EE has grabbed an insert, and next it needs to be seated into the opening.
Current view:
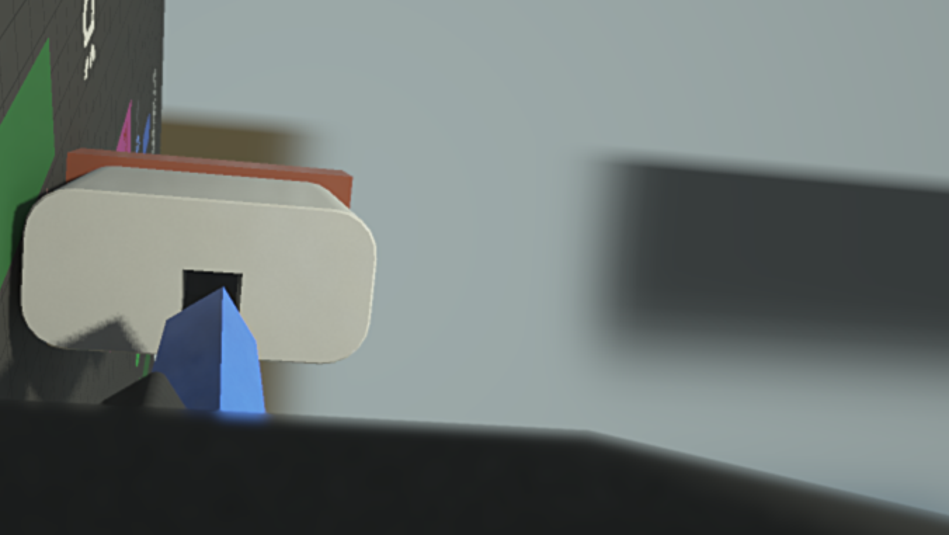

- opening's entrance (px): (210, 300)
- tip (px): (211, 330)
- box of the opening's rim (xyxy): [178, 269, 242, 331]
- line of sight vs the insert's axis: 15°
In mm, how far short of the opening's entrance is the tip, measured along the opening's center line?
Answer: Unclear when looking along the axis: roughly 12 to 32 mm. A side view would settle it.
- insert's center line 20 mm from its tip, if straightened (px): (209, 361)
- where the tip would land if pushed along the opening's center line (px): (213, 308)
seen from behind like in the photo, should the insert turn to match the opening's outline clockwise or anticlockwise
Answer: clockwise
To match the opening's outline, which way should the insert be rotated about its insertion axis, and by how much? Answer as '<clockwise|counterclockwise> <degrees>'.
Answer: clockwise 35
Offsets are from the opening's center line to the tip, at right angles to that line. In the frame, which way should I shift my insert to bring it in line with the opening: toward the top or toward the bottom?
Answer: top
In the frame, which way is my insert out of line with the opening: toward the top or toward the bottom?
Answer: bottom
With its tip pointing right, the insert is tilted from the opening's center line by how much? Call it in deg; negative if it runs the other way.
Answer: 0
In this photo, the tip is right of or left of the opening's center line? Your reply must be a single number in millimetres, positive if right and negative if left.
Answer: 0.5
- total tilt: 0°
